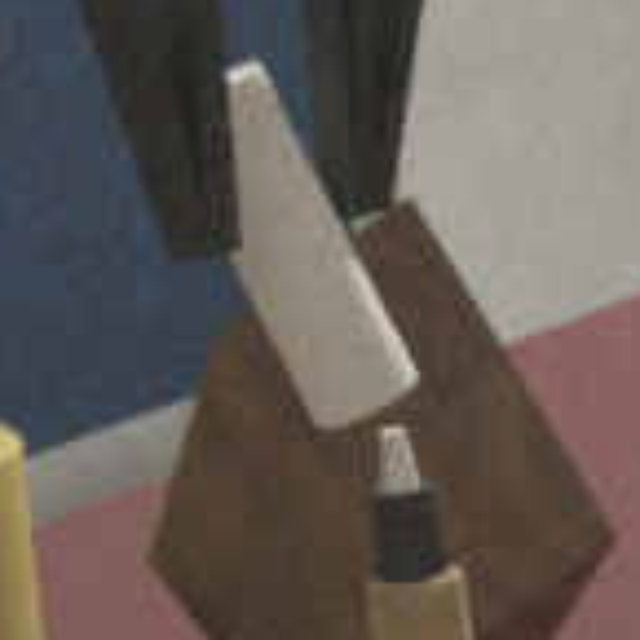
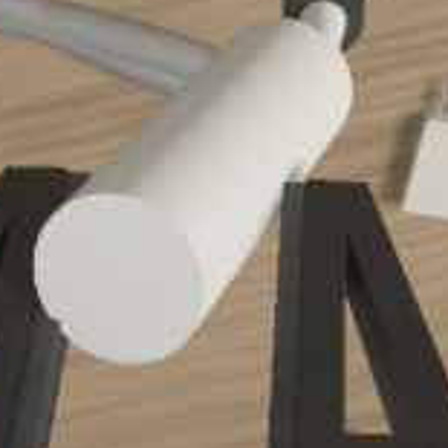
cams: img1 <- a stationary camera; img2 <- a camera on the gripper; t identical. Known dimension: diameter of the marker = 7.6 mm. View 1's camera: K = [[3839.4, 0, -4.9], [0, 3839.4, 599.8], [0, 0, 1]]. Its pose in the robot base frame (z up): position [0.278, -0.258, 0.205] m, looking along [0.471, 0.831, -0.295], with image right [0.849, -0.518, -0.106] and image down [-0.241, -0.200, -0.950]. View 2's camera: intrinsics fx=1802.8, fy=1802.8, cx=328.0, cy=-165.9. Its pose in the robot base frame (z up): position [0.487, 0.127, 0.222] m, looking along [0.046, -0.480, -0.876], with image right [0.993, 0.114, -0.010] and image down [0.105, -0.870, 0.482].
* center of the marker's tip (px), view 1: (392, 431)
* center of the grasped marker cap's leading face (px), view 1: (368, 403)
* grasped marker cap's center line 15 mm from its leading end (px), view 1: (300, 269)
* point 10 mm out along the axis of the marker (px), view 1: (377, 332)
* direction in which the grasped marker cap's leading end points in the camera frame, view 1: [0.47, 0.86, 0.21]
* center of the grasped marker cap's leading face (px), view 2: (285, 83)
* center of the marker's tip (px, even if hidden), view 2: (321, 57)
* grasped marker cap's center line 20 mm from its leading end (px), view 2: (200, 183)
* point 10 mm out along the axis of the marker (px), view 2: (319, 125)
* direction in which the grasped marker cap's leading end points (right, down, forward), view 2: [0.27, -0.21, 0.94]
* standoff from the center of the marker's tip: 0.0035 m
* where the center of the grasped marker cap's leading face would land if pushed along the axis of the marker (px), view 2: (286, 60)
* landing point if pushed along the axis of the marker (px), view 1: (373, 438)
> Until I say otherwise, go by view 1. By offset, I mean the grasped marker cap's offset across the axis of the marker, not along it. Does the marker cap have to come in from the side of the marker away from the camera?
No
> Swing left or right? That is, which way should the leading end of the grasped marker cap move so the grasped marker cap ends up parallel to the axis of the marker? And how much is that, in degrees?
18 deg left
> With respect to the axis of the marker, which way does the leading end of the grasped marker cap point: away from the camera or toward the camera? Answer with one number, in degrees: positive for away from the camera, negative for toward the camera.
2
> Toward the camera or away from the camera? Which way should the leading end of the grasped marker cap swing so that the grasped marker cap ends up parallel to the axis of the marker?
toward
